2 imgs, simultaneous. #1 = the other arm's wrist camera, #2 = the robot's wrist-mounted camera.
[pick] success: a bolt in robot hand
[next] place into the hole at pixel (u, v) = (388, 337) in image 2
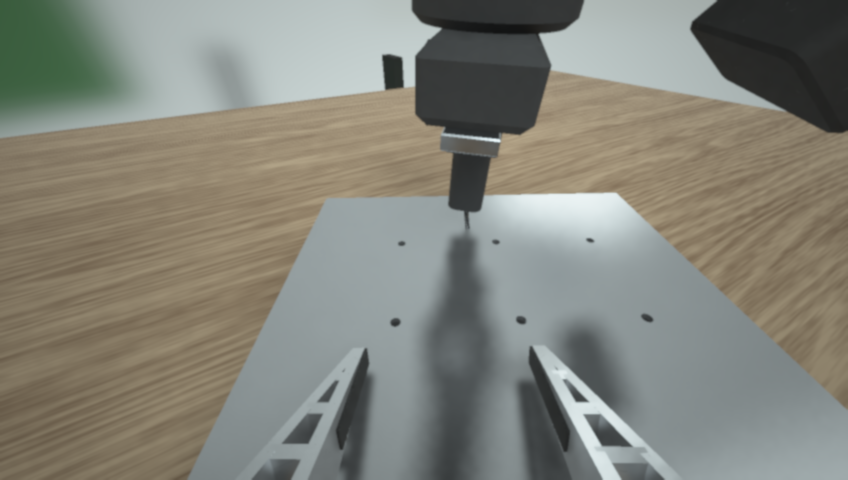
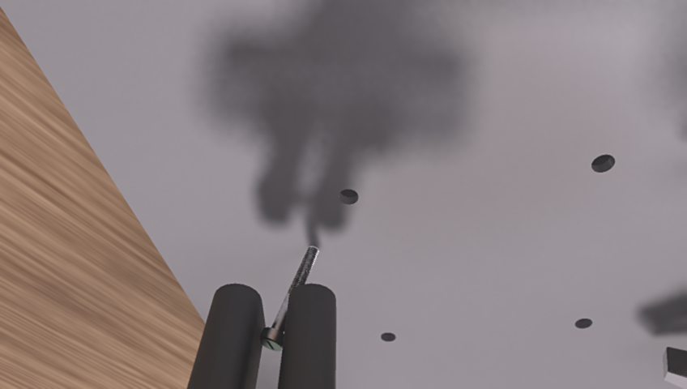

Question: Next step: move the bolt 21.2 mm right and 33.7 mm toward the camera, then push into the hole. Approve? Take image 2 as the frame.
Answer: No. That move goes the wrong way. Tilt the bolt's tail end 13.9 degrees right and 10.6 degrees toward the camera, pivoting on its tip. Move the bolt 21.2 mm right and 33.7 mm away from the camera. Then slide it straight in.
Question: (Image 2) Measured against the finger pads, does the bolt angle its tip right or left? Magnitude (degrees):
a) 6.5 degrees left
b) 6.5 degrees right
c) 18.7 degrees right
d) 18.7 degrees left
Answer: c
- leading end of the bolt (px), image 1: (467, 229)
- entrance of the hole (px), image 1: (401, 243)
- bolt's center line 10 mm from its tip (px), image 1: (466, 212)
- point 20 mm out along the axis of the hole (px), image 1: (399, 213)
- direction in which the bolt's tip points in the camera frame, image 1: [0.13, 0.92, 0.37]
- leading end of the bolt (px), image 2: (314, 249)
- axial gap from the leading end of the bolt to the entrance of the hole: 0.6 mm
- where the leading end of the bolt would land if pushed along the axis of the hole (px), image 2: (314, 247)
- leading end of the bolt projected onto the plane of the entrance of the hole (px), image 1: (467, 229)
